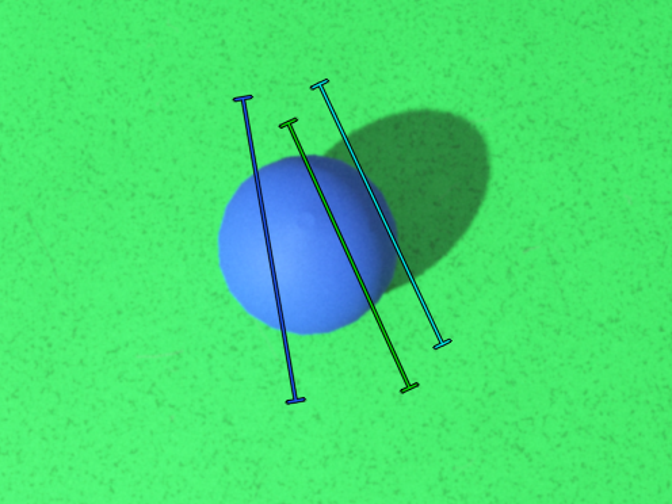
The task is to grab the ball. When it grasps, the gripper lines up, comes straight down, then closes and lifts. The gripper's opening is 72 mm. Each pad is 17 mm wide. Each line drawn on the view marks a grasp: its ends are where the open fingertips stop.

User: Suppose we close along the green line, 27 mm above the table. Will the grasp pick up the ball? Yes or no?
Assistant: Yes
